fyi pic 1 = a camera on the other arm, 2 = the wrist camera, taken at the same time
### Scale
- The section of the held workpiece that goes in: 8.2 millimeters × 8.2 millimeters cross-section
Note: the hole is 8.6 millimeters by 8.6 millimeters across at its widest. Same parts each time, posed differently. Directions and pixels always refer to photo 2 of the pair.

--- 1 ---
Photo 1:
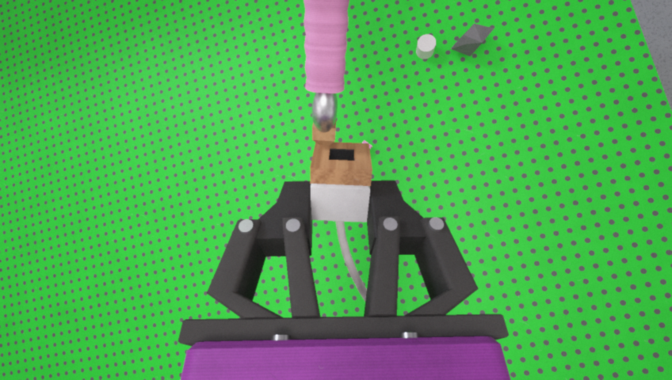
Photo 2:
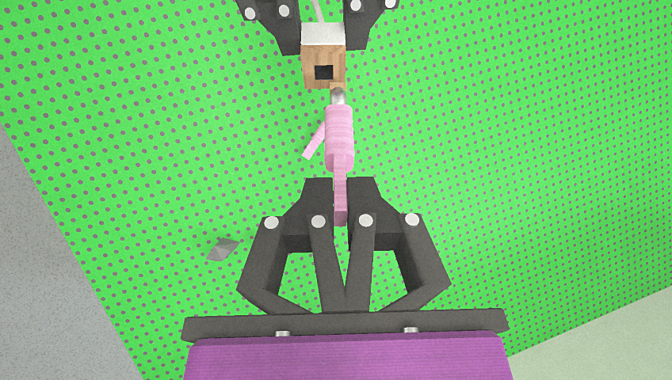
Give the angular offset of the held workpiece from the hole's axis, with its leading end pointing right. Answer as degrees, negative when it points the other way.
1
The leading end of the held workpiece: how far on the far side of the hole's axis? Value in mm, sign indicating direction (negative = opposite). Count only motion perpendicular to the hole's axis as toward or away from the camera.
6.9
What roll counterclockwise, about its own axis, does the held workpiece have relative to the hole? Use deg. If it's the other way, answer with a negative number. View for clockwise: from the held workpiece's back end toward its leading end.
0
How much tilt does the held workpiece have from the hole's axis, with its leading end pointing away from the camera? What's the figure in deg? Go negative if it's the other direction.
7
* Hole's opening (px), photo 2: (323, 72)

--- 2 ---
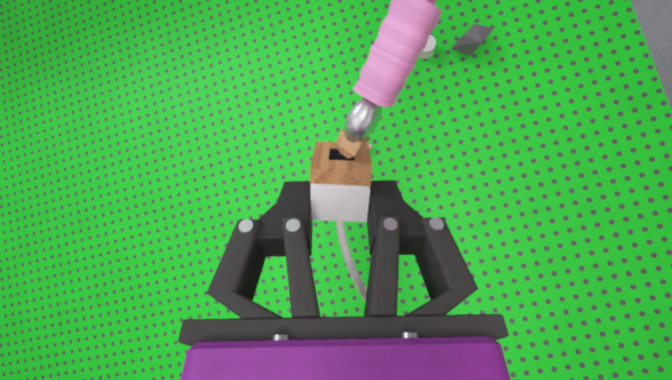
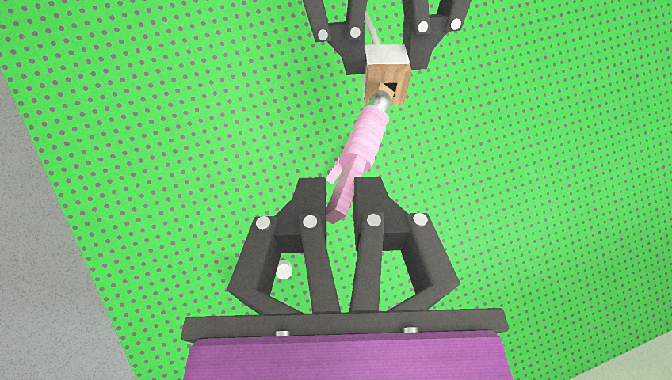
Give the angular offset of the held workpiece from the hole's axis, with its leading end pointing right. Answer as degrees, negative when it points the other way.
20
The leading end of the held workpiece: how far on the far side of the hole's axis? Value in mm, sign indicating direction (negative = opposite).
-2.4
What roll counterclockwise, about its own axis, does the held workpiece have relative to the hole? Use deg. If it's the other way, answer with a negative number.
-27
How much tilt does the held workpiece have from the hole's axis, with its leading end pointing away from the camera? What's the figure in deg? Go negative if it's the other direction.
6
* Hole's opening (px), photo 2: (387, 90)
